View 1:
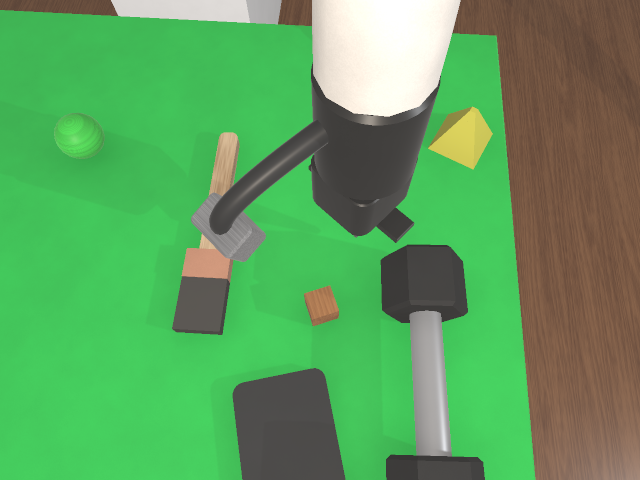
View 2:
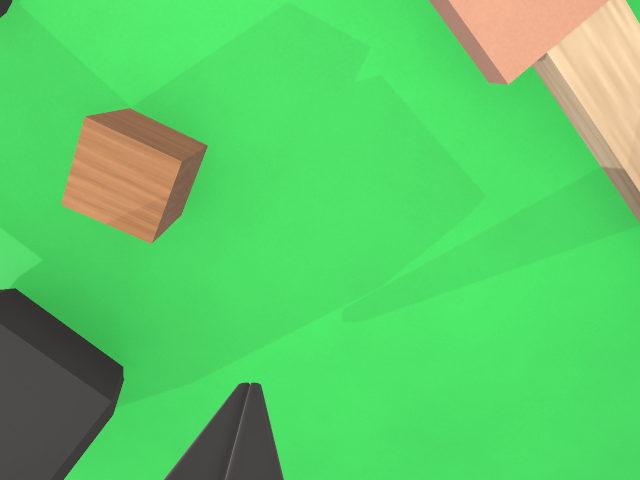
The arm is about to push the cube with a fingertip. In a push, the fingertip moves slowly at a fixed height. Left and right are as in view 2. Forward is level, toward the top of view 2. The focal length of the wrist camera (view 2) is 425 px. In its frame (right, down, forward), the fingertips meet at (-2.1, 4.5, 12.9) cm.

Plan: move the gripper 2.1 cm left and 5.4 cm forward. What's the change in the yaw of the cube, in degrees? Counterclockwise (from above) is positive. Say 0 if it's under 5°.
0
